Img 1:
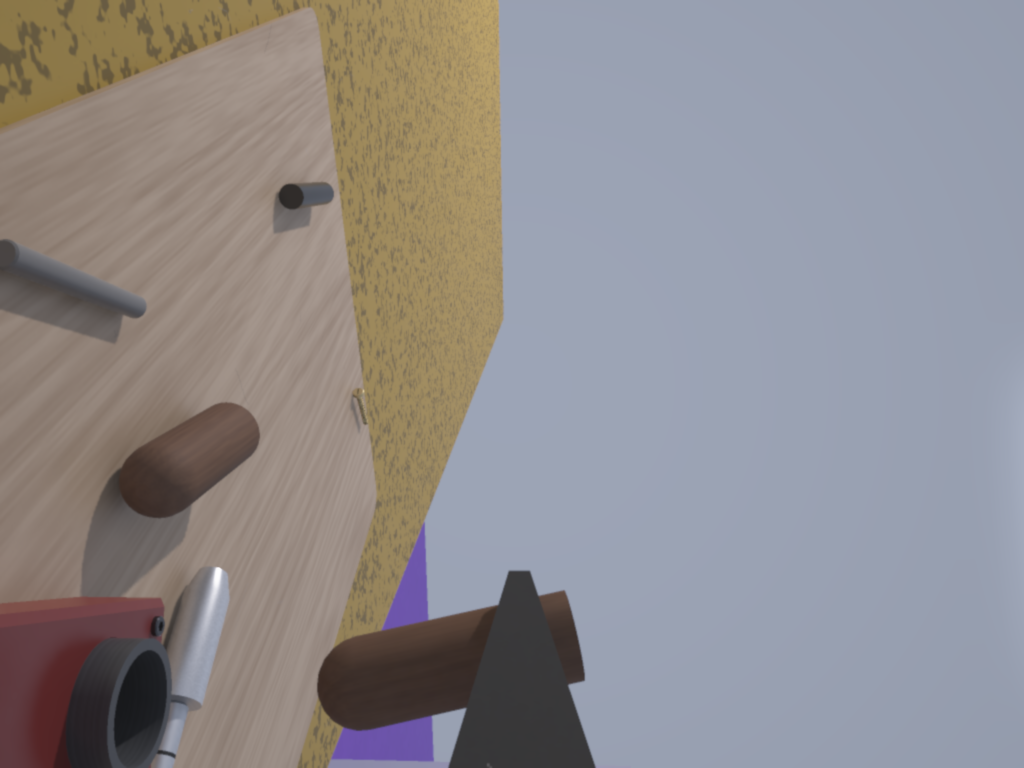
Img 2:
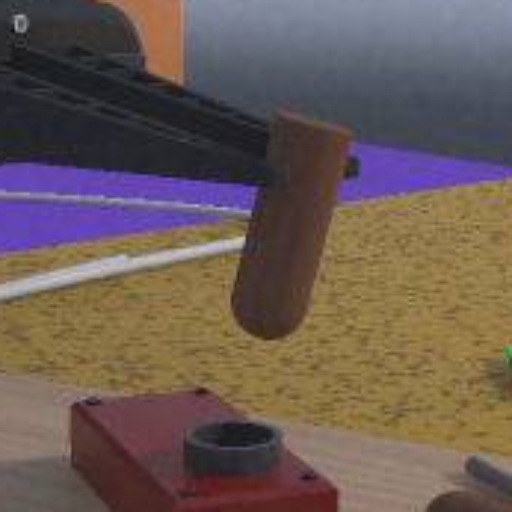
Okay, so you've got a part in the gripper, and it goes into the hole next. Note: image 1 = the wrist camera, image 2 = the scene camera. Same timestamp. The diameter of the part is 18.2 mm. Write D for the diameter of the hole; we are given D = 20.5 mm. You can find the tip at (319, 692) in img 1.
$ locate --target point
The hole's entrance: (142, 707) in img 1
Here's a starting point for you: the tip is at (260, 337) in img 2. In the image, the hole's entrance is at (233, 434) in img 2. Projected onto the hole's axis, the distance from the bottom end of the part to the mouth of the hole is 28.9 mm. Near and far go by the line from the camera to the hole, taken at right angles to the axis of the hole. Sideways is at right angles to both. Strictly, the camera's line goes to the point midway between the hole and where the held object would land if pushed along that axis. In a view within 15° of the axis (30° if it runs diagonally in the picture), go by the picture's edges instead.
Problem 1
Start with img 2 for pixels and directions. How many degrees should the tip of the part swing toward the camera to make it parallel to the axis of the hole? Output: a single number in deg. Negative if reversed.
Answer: -1

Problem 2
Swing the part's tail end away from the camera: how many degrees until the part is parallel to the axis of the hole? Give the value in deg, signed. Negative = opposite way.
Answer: -1

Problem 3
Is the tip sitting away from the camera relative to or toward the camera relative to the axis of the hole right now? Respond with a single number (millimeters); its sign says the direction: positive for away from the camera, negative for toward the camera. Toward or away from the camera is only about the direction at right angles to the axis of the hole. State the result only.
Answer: -13.7

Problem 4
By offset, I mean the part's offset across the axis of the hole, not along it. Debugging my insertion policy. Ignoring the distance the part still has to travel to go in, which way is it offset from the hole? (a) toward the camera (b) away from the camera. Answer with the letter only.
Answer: a

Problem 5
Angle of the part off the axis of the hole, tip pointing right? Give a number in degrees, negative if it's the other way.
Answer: -13

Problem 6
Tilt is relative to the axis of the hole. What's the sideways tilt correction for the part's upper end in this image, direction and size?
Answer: Left, 13°
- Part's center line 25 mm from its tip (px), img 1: (442, 664)
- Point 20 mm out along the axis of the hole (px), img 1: (248, 710)
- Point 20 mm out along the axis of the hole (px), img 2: (233, 357)
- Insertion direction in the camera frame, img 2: [-0.06, 0.95, 0.31]
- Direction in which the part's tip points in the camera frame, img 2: [-0.28, 0.92, 0.26]
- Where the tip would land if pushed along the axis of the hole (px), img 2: (259, 451)
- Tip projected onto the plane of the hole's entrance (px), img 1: (177, 689)
